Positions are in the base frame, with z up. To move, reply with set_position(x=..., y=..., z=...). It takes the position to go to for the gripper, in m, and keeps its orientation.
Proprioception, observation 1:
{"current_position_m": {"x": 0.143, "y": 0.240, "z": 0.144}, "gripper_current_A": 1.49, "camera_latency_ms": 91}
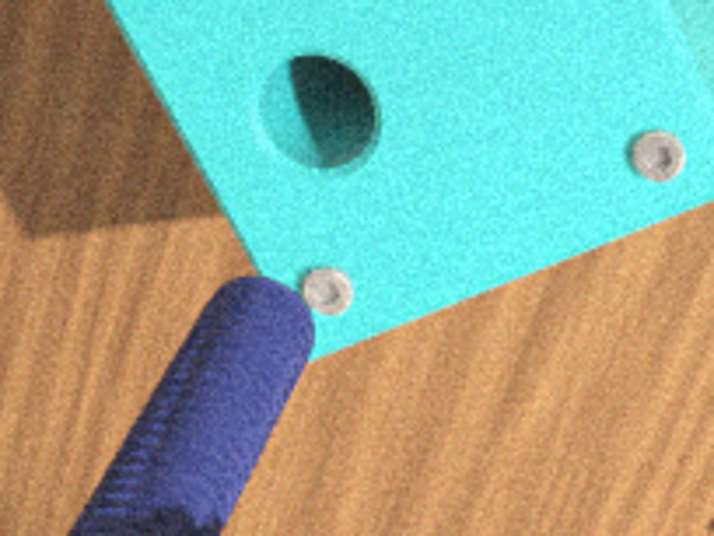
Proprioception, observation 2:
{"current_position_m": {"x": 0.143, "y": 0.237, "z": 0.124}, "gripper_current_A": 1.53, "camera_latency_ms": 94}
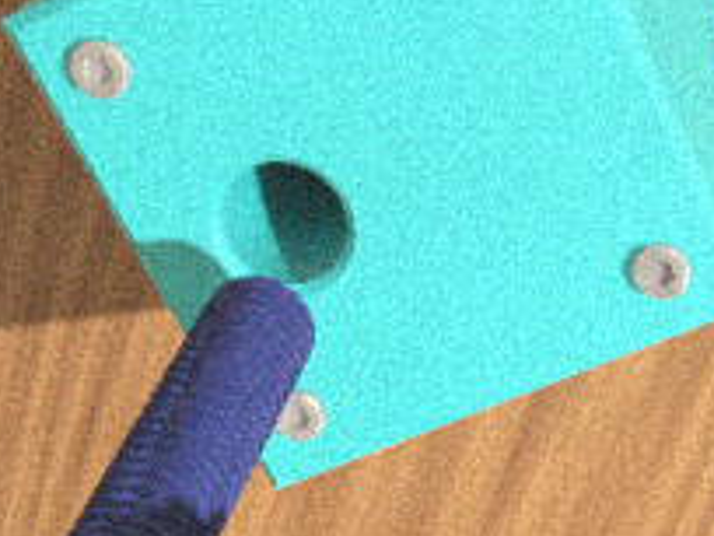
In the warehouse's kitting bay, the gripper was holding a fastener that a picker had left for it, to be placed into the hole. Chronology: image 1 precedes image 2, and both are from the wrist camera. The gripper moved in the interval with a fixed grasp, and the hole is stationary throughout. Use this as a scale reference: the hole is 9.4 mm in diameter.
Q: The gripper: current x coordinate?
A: 0.143 m
